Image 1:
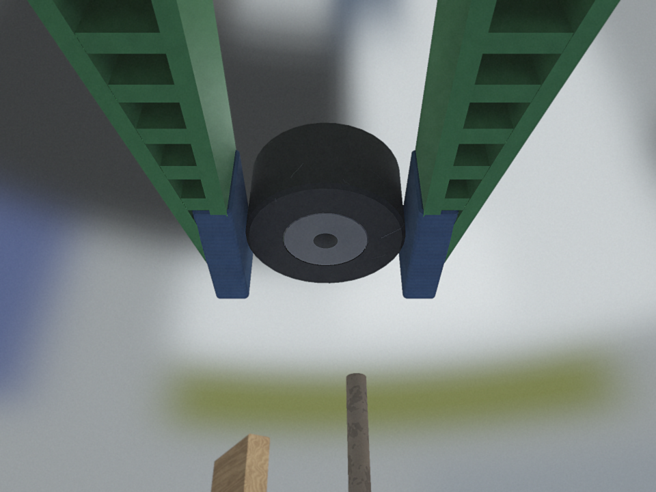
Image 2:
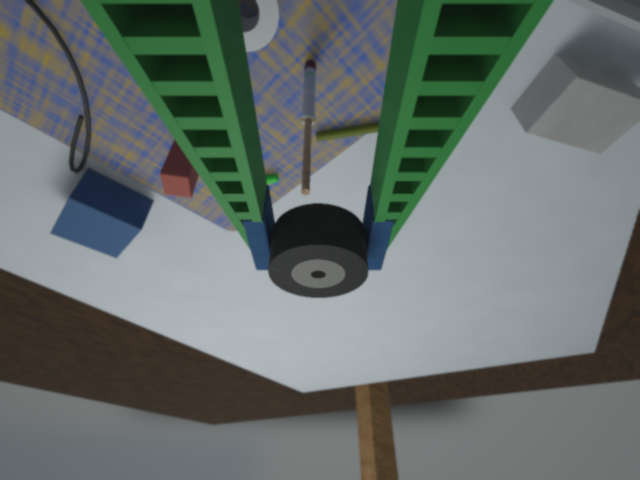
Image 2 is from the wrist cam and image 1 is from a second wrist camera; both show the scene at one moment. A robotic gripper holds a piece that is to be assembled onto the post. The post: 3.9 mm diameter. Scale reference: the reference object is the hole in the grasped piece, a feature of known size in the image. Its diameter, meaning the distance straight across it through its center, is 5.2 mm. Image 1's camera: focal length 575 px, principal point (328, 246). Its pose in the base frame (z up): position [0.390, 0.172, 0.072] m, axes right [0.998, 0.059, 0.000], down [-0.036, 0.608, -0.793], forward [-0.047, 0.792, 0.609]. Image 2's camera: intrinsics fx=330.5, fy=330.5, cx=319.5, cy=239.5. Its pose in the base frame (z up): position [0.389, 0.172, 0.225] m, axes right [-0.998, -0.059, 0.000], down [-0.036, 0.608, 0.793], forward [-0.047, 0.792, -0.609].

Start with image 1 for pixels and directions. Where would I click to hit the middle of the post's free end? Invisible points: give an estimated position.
(356, 377)
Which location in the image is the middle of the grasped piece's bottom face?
(325, 241)
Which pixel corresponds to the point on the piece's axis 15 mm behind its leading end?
(326, 189)
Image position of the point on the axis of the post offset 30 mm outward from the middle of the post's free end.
(352, 252)
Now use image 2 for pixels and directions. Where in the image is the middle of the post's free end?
(305, 192)
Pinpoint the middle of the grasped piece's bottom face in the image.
(318, 233)
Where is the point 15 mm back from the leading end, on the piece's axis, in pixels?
(318, 267)
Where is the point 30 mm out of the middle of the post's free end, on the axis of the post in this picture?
(303, 246)
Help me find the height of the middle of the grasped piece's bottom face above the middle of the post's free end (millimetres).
28 mm
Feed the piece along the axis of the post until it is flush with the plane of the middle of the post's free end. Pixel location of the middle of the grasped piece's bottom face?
(318, 181)
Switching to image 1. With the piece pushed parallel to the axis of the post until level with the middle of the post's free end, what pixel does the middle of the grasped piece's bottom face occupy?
(325, 362)
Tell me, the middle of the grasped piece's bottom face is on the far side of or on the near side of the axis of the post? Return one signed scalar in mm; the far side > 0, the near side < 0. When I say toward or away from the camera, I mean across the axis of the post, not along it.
-6
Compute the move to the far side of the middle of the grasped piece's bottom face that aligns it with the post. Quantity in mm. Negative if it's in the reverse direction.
6
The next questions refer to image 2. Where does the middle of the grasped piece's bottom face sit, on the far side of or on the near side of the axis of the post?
Near side
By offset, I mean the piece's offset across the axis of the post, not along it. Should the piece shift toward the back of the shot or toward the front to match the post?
Toward the back
